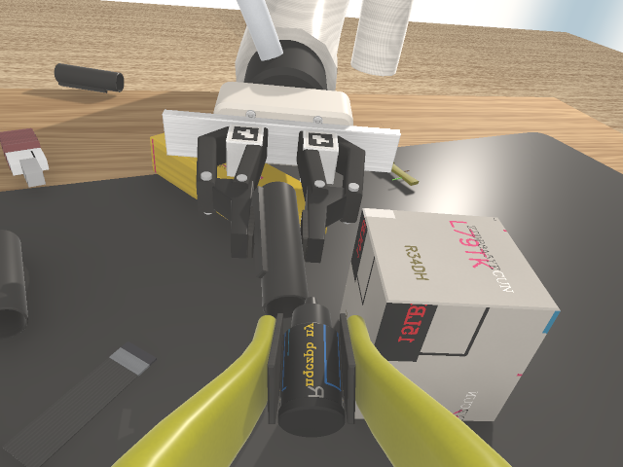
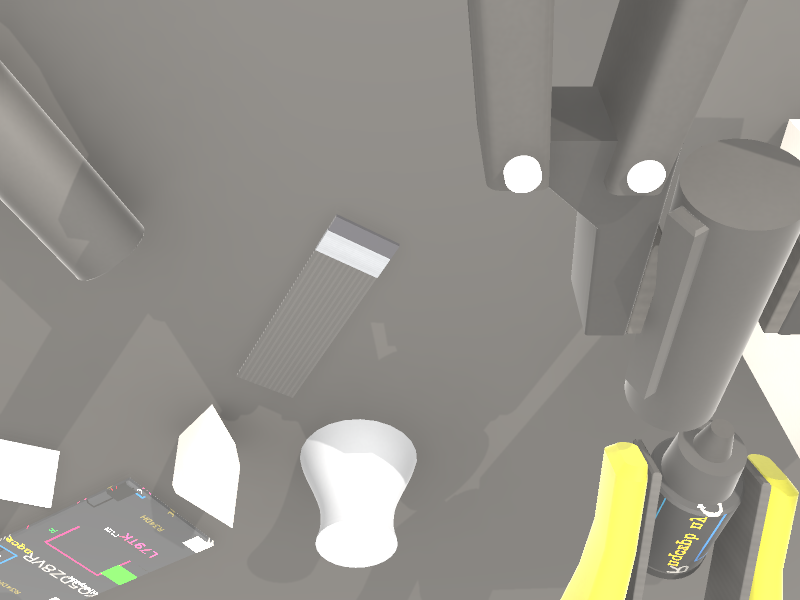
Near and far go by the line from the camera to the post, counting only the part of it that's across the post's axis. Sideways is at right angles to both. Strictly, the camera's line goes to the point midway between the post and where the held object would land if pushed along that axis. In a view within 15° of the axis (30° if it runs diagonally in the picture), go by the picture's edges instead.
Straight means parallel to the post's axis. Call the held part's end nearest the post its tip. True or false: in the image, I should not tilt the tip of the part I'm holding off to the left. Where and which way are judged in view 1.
False

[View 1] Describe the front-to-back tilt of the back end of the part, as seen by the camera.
Leaning toward the camera

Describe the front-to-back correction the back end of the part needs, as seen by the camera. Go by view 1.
Leaning away from the camera

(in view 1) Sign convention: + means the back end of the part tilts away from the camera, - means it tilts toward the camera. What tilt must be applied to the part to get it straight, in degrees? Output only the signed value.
+8

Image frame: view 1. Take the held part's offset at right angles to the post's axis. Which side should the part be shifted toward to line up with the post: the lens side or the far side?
the lens side

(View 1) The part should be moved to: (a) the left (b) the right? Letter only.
b
